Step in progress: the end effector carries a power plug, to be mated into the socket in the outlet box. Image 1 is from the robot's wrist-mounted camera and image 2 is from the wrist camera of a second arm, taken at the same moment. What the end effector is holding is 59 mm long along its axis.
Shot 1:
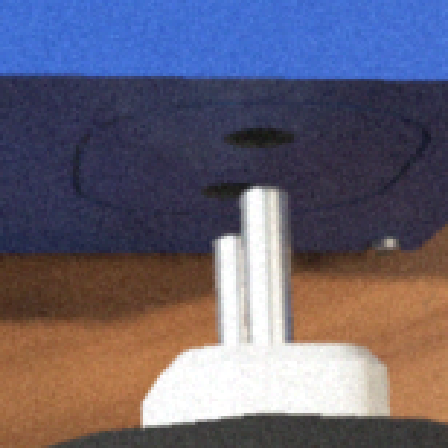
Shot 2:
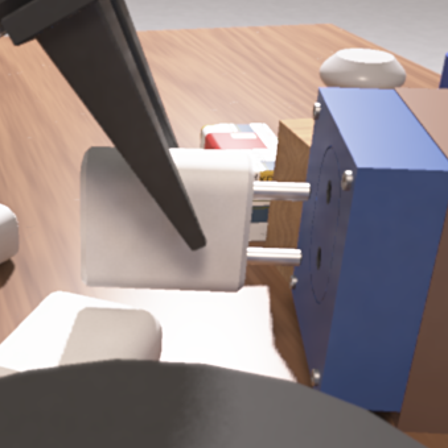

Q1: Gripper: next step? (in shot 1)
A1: It's lined up and straight, so guide it straight in.
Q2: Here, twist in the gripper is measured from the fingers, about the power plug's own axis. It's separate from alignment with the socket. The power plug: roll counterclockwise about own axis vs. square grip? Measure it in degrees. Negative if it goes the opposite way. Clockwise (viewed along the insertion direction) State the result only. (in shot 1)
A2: -9
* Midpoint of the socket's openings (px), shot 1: (244, 166)
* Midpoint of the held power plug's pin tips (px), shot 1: (248, 215)
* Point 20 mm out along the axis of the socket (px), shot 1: (252, 370)
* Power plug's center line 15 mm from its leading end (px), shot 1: (254, 368)
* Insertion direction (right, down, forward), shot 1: [-0.04, -0.99, 0.16]
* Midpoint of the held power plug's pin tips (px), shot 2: (305, 226)
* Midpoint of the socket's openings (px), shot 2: (323, 225)
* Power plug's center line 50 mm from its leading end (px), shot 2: (115, 218)
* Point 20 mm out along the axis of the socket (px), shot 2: (247, 222)
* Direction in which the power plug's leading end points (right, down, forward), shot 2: [1.00, 0.05, -0.05]
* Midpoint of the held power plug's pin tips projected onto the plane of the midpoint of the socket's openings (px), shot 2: (323, 227)
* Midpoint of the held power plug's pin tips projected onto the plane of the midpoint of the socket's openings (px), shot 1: (247, 167)
